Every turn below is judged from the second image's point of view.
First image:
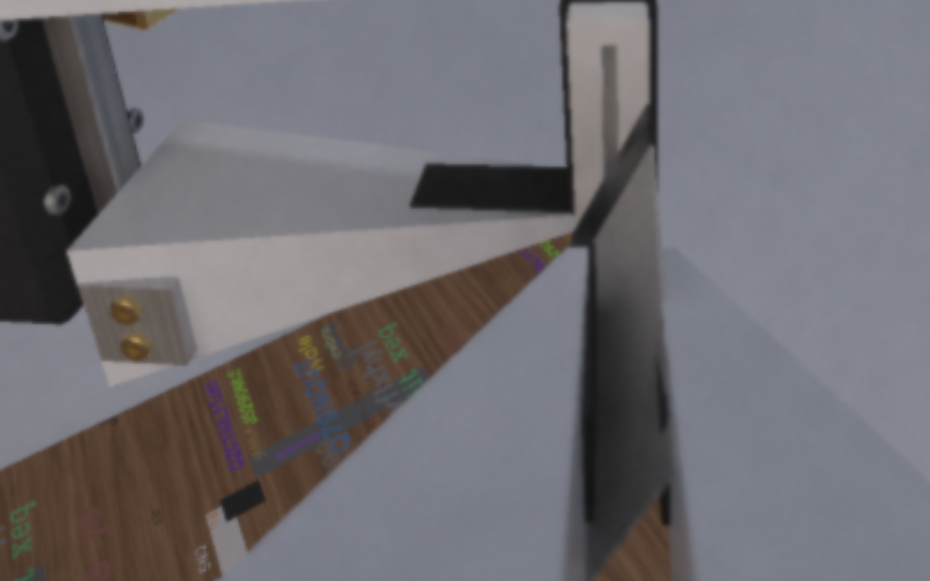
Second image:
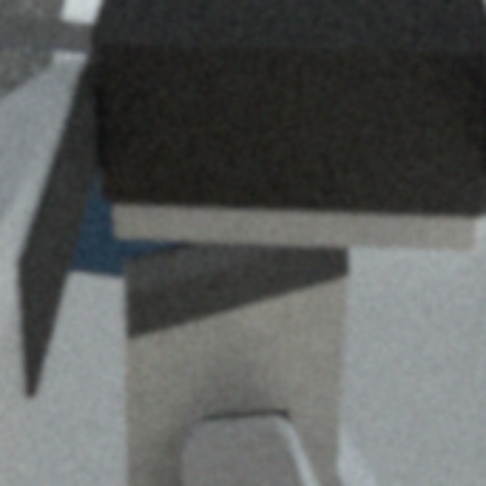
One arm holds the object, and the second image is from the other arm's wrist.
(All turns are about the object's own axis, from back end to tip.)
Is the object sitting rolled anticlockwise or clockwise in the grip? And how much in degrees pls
Anticlockwise, 26 deg
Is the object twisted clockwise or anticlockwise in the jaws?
Anticlockwise
